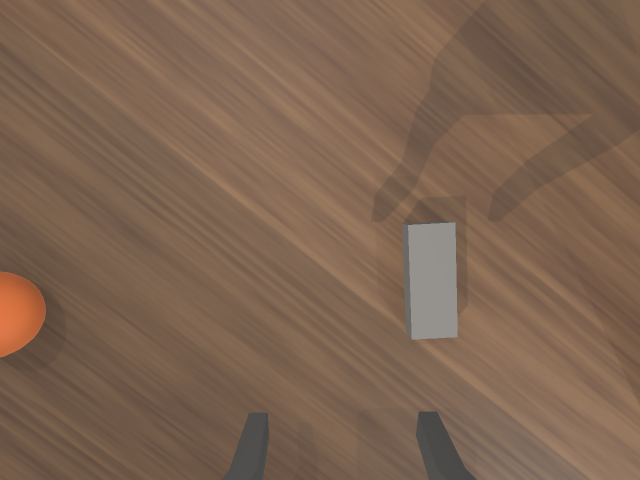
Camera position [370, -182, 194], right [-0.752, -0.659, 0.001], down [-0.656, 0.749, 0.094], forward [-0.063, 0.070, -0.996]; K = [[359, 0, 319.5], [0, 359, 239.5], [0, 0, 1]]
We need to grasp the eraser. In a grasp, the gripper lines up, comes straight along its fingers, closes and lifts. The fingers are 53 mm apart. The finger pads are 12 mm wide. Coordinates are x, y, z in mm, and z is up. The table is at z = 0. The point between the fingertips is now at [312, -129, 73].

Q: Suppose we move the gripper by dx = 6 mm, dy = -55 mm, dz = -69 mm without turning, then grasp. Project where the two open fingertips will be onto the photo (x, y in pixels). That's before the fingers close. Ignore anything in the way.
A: [345, 266] and [444, 266]

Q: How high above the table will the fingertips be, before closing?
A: 4 mm

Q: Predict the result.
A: A finger hits the eraser on the way in.
